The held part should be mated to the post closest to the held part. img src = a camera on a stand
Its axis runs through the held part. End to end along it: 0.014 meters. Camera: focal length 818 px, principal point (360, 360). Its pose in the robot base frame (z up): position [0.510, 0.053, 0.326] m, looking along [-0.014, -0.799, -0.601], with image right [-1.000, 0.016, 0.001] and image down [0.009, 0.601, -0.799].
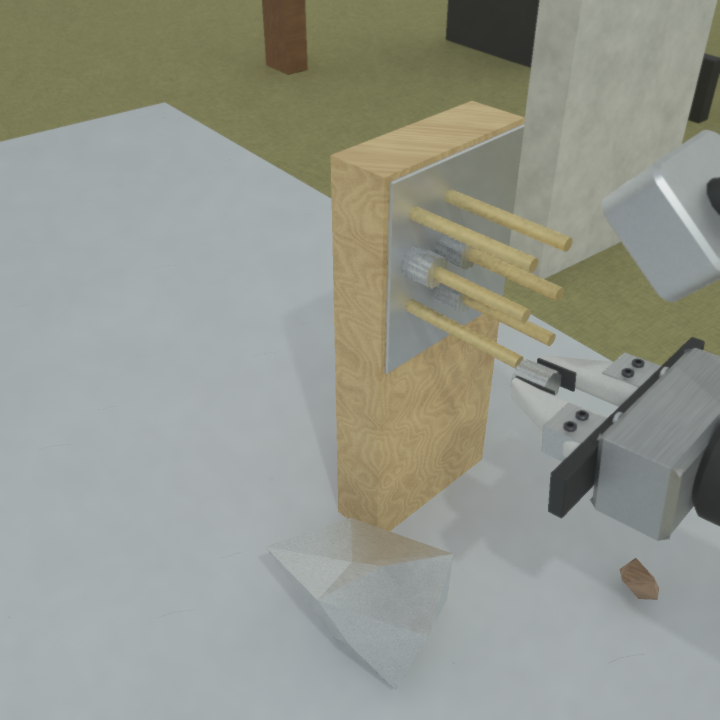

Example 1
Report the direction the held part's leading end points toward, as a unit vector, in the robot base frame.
[0.71, -0.69, -0.09]
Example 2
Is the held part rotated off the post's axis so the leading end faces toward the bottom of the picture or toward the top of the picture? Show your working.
Leading end at (520, 375)
10 mm back along its center line: (542, 384)
If it were straight, that would be at (541, 386)
The difference has a component of 2.2 px toward the top of the picture
At about 2.52 px/mm, that's 2.2 / 2.52 = 0.9 mm
Its rear end leans asin(0.9 / 10) = 5° that way, so its leading end points toward the bottom of the picture
So: Down
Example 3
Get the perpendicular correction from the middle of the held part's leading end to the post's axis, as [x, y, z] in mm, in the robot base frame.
[-1.8, -1.7, 3.6]
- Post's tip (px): (519, 362)
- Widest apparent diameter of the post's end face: 15 px
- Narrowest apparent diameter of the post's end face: 6 px
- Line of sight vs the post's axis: 65 deg
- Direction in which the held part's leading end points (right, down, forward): [-0.73, -0.34, 0.60]
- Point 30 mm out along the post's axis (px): (582, 396)
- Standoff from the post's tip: 3.1 mm
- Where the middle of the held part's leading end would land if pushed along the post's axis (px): (514, 372)
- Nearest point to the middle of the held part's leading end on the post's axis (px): (525, 366)
